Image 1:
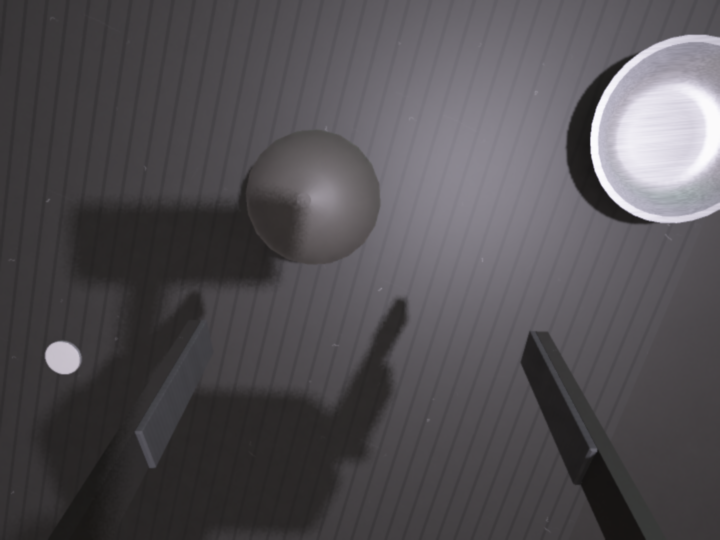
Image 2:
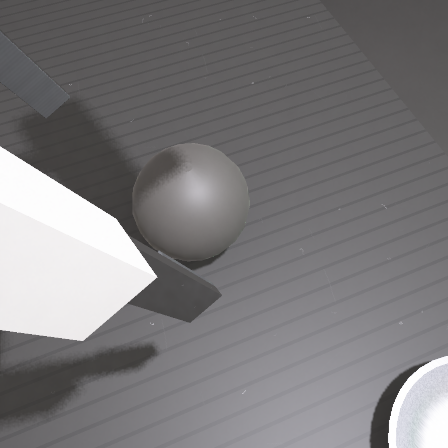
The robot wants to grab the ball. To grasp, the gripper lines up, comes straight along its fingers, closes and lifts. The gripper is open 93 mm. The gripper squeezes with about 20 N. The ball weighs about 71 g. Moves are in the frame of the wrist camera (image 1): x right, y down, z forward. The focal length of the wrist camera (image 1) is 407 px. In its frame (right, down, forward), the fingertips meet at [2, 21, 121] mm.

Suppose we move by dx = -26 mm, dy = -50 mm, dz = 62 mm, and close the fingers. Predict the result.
It's held firmly, and lifts cleanly.

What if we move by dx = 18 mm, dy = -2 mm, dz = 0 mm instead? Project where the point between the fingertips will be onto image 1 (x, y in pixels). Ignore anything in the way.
[427, 333]

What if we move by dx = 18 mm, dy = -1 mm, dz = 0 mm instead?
[425, 337]

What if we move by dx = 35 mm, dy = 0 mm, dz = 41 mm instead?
[453, 323]

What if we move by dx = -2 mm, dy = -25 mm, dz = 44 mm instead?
[360, 261]
